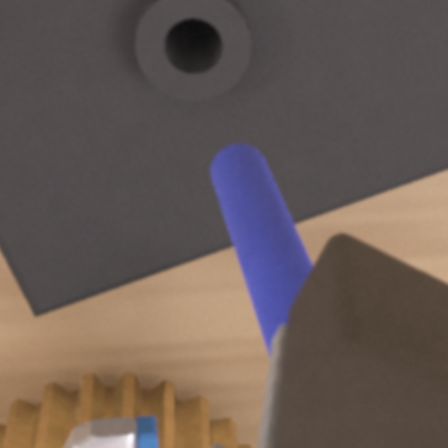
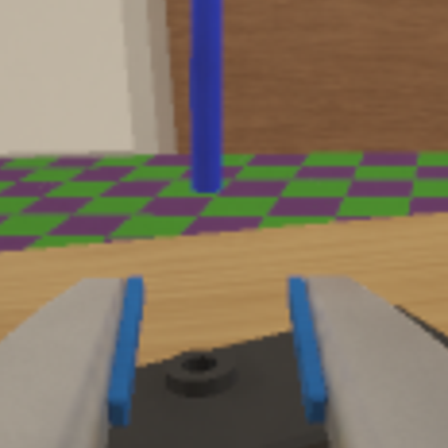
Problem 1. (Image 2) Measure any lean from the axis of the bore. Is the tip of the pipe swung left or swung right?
It's swung left.
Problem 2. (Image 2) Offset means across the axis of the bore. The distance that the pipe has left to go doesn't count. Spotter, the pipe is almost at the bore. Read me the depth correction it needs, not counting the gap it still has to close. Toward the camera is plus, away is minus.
-1.8 mm
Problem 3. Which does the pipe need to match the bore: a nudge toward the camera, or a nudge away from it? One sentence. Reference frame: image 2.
It needs a nudge away from the camera.
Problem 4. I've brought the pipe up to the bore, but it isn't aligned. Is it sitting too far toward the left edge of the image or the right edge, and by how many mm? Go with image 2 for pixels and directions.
The right edge, 4.3 mm
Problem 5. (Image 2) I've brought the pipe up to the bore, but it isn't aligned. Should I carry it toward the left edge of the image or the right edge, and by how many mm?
The left edge, 4.3 mm
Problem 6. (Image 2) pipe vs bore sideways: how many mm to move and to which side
4.3 mm, left
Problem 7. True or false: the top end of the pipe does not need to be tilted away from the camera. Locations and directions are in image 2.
True
